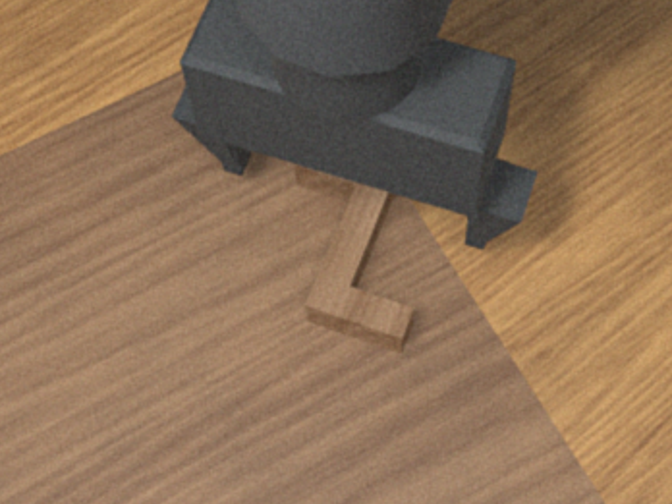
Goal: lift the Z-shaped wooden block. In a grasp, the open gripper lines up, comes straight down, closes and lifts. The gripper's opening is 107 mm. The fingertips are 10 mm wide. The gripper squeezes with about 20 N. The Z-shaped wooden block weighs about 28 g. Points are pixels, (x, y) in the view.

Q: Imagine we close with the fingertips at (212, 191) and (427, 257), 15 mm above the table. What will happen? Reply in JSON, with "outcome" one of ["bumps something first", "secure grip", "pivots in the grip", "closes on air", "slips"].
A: {"outcome": "secure grip"}
